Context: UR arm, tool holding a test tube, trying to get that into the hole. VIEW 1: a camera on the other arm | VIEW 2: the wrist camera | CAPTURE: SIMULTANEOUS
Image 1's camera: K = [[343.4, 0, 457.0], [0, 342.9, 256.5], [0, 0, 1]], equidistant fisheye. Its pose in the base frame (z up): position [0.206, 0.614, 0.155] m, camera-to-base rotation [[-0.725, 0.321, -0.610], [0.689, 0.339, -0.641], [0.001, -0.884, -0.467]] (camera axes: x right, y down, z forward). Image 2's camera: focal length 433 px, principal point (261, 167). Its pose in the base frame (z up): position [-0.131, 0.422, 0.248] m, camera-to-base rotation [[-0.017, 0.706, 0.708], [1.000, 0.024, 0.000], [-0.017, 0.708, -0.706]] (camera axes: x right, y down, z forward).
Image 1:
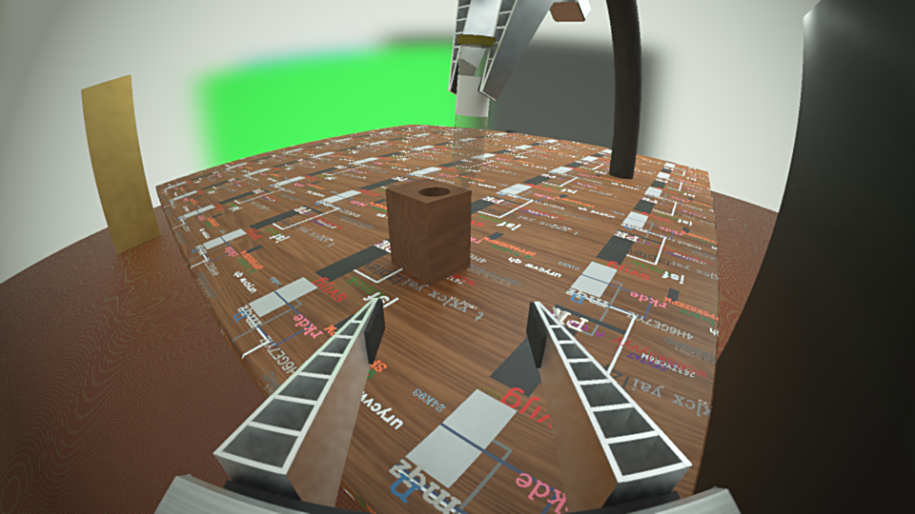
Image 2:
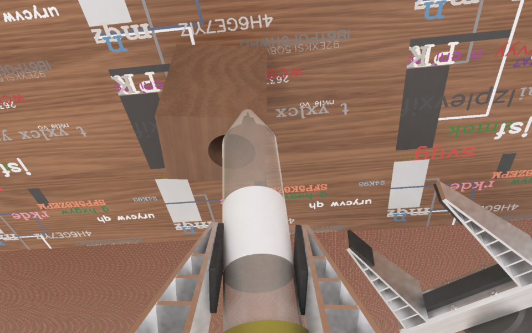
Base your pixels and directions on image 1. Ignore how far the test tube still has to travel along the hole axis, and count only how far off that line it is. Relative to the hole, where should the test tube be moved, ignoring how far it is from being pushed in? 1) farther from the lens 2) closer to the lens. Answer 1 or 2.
2

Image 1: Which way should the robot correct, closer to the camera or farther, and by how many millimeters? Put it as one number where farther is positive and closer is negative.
-11.6 mm

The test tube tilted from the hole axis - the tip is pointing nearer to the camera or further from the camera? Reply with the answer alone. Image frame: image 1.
Further

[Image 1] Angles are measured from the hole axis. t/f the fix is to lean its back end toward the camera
false

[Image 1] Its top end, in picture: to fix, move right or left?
left

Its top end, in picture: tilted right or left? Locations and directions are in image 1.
right
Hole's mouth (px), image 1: (434, 191)
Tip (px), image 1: (465, 187)
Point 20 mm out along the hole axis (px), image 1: (433, 168)
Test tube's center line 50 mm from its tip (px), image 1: (470, 129)
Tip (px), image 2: (247, 114)
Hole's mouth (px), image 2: (231, 152)
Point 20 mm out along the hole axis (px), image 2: (229, 178)
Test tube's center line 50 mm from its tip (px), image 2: (252, 185)
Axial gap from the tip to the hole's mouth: 0.04 cm
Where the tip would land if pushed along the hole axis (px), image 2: (247, 113)
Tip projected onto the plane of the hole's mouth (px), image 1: (465, 187)

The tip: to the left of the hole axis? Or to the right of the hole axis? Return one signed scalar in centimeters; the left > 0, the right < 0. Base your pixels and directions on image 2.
-0.67

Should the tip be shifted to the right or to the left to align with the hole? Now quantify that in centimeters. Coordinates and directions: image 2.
Left, 0.67 cm
